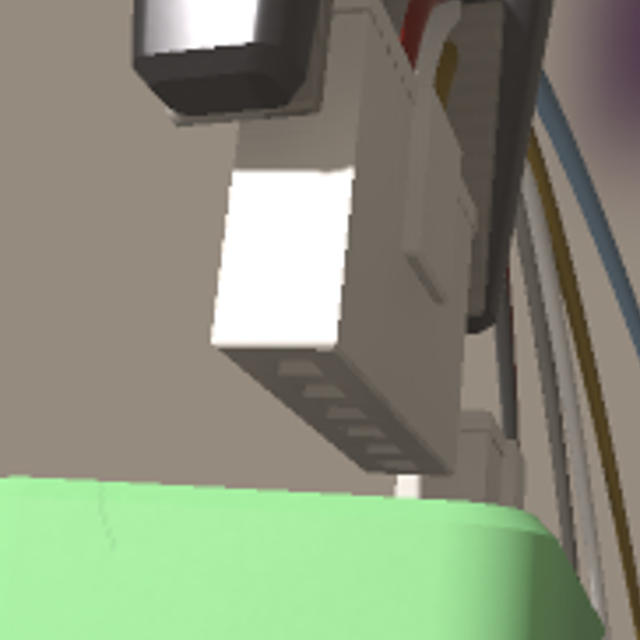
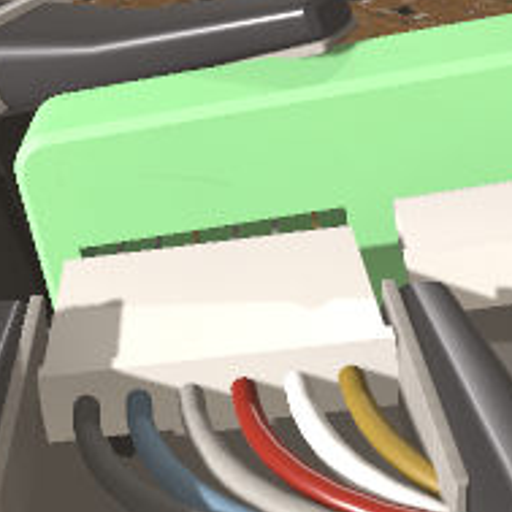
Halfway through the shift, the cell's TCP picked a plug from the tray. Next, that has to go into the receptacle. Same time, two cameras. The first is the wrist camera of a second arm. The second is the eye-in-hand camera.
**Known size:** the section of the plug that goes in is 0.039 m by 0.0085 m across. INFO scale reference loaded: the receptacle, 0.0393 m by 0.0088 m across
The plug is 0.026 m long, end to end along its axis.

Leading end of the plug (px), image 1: (352, 422)
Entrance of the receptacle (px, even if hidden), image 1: (382, 541)
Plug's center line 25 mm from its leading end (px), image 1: (380, 129)
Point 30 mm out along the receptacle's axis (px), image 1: (410, 168)
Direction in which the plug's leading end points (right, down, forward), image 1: [-0.10, 0.96, -0.27]
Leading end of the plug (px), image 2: (210, 269)
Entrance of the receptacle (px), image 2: (215, 254)
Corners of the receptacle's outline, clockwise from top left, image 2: (78, 248), (345, 206), (354, 259), (92, 299)
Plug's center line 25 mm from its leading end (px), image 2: (217, 385)
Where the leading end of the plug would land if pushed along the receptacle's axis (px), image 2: (211, 235)
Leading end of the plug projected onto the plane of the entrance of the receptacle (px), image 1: (343, 538)
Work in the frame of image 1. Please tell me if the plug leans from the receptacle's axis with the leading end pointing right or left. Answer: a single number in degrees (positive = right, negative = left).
-1
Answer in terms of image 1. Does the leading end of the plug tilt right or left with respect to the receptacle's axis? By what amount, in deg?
Left, 1°
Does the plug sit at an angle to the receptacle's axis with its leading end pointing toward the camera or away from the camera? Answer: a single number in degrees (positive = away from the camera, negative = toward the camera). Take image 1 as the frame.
-3
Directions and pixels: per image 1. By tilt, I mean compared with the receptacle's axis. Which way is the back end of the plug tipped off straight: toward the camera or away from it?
The back end is tipped away from the camera.
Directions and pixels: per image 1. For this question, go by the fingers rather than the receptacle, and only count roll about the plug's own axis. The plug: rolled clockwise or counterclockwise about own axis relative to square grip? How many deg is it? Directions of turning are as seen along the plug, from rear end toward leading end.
Counterclockwise, 5°
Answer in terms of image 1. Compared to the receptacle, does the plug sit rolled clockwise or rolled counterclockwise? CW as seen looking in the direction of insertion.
Clockwise
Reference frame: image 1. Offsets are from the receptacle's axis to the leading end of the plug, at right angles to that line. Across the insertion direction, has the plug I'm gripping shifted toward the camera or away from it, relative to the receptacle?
It has shifted away from the camera.
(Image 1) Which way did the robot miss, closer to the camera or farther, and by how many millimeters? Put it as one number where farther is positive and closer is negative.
+0.7 mm
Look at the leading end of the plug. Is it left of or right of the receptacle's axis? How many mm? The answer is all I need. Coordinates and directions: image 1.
Left, 3.0 mm
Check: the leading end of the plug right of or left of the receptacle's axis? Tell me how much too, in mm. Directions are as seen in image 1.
Left, 3.0 mm
